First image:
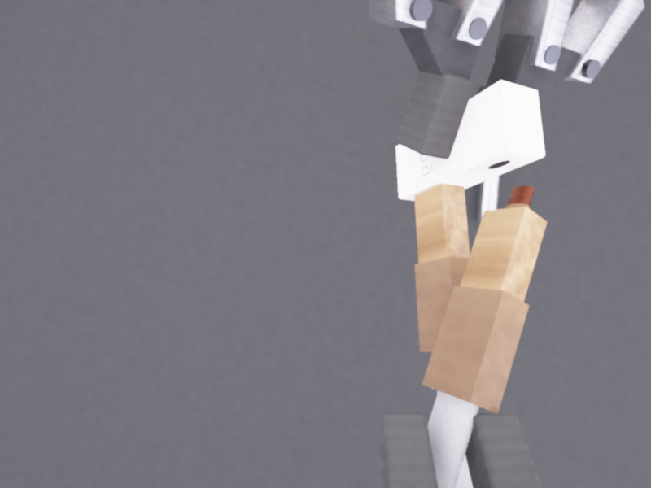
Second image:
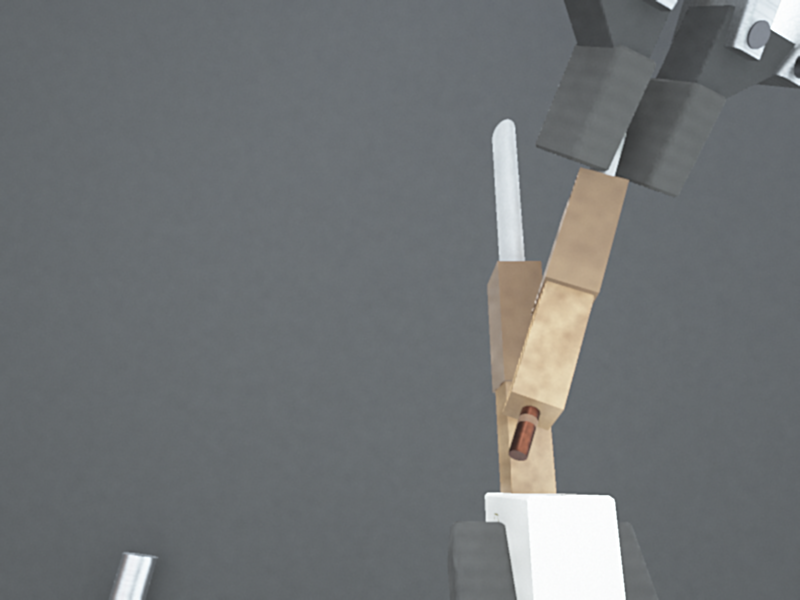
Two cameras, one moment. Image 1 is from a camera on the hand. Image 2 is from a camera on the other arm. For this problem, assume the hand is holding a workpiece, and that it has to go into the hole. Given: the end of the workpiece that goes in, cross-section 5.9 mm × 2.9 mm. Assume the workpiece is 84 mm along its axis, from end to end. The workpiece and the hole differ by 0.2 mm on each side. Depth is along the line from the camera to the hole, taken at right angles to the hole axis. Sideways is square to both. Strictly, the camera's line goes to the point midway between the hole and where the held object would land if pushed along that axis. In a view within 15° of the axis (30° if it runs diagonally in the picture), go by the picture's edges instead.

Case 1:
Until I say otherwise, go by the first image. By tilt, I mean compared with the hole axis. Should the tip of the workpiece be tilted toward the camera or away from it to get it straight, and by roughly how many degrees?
Toward the camera, 12°
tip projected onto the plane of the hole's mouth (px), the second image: (520, 495)
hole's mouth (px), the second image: (558, 495)
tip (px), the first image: (523, 189)

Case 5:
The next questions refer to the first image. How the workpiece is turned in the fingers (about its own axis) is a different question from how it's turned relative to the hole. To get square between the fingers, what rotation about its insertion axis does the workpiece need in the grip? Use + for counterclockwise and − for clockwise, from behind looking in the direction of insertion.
32°

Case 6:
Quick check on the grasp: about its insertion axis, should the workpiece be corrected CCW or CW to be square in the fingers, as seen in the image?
CCW
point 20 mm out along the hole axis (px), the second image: (547, 361)
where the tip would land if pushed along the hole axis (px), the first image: (520, 166)

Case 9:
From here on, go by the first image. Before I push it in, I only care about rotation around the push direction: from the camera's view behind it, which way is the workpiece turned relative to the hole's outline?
Clockwise

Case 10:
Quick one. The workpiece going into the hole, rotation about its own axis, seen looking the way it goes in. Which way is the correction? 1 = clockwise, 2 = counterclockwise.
2

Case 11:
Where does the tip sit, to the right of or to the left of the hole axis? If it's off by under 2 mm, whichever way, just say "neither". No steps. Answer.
right

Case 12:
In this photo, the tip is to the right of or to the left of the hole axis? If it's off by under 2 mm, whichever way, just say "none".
right
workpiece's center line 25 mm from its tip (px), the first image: (492, 288)

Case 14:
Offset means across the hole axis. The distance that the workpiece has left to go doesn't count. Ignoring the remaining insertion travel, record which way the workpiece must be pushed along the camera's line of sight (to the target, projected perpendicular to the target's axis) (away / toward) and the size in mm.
Toward, 4 mm

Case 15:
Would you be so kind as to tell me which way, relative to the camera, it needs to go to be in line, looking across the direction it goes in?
Toward the camera

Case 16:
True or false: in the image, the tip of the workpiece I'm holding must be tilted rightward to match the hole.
False
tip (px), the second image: (517, 455)
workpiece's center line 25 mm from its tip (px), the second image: (559, 313)
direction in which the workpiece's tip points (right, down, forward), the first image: [0.36, -0.91, 0.21]
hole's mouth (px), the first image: (498, 164)
